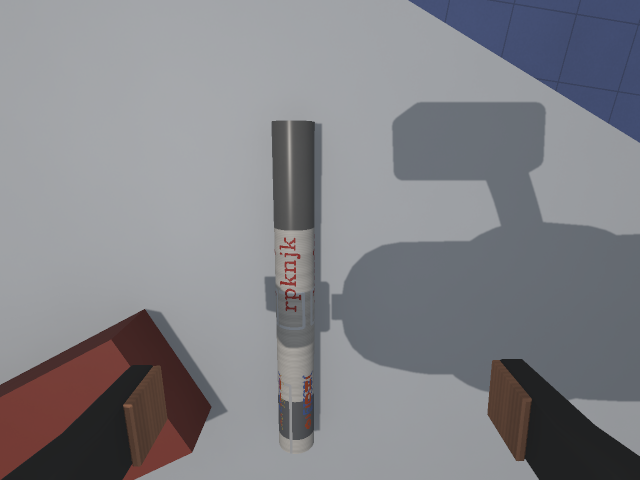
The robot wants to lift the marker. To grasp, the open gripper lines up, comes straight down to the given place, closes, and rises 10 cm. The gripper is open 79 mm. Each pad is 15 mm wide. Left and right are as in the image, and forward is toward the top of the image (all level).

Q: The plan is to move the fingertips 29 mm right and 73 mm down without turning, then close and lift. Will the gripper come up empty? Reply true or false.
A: true

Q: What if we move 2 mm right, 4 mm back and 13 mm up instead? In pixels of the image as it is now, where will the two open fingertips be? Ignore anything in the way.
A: (152, 447) and (524, 441)

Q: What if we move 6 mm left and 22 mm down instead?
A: (173, 347) and (438, 343)

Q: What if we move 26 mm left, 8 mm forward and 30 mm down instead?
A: (117, 310) and (367, 305)

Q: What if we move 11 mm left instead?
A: (119, 392) and (442, 386)

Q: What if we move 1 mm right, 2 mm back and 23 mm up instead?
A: (123, 475) and (542, 469)

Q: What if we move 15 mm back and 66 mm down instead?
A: (230, 327) and (418, 324)

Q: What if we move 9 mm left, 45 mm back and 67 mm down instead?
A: (214, 389) and (394, 386)
